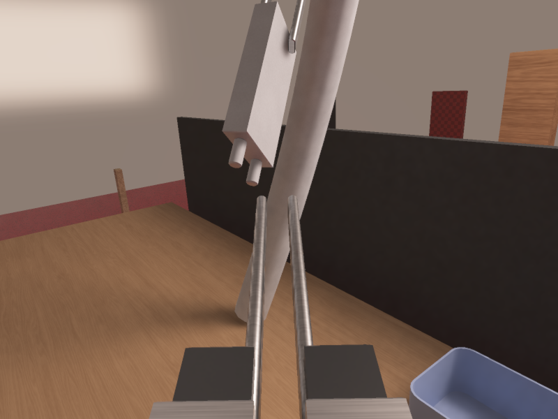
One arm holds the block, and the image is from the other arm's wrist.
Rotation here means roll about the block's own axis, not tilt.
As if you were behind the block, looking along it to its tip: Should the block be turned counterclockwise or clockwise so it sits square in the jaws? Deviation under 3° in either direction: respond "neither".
Counterclockwise
